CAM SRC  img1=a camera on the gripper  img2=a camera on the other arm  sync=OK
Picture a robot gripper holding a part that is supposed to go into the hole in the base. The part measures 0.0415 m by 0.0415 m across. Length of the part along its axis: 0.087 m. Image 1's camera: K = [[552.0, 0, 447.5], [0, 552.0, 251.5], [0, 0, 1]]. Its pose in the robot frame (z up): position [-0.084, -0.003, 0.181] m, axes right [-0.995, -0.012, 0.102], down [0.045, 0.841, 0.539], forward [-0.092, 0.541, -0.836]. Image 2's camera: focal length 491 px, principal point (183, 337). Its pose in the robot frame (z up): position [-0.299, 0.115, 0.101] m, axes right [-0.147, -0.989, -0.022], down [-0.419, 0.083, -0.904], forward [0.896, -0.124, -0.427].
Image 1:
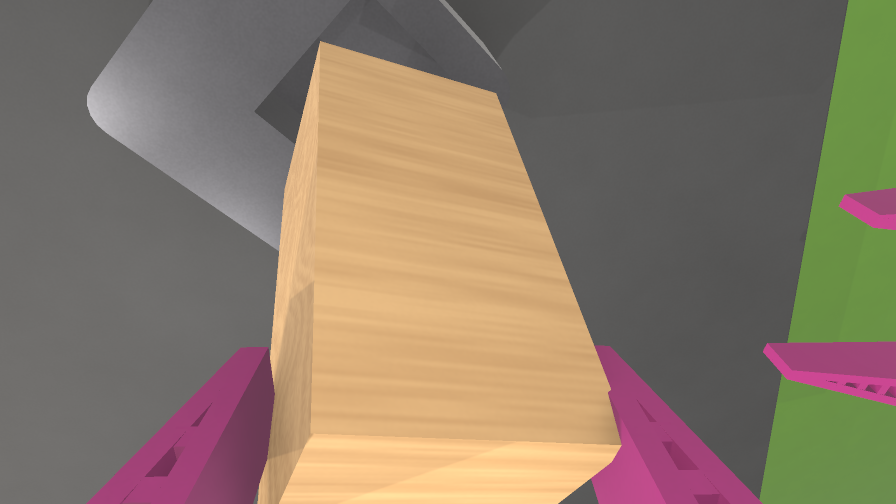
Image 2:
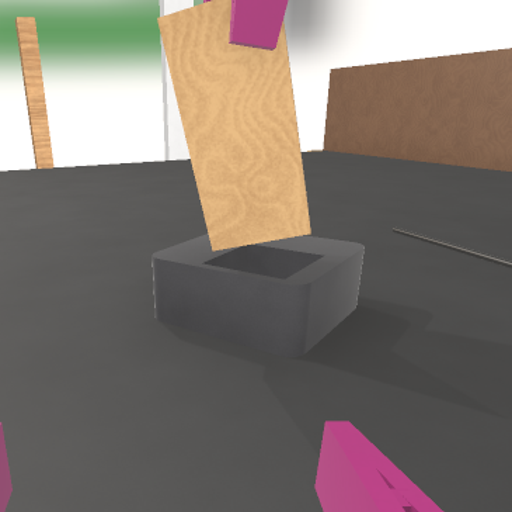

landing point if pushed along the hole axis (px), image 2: (260, 262)
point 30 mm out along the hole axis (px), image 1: (367, 153)

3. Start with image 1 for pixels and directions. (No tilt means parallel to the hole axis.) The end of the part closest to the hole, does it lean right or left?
It leans left.

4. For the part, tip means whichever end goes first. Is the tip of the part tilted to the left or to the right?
The tip is tilted to the left.
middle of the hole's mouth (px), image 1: (369, 109)
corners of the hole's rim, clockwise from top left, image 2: (201, 263), (247, 243), (324, 255), (284, 279)

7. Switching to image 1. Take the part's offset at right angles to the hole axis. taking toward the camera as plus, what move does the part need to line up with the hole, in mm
+2.5 mm

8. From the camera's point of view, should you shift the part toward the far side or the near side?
The near side
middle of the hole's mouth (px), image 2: (264, 259)

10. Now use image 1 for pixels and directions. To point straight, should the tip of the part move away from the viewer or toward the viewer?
away

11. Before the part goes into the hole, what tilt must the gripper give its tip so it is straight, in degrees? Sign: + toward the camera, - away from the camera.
-13.5°

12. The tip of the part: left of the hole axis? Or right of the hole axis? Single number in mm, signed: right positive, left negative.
4.2
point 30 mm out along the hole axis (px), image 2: (267, 194)
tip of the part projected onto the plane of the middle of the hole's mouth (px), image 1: (385, 119)
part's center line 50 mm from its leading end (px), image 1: (404, 301)
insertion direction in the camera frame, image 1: [-0.10, -0.54, 0.84]
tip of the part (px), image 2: (262, 225)

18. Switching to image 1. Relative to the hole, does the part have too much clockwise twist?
No.

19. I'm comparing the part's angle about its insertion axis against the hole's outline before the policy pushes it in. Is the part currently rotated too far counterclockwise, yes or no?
Yes.
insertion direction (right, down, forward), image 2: [0.02, 0.90, 0.43]
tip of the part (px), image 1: (385, 143)

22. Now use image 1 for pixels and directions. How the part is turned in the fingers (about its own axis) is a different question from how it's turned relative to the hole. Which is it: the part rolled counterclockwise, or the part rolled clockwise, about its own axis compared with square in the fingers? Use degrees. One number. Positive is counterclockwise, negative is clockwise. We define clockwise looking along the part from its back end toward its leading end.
-20.3

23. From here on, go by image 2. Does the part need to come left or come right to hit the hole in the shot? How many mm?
Right, 1.5 mm
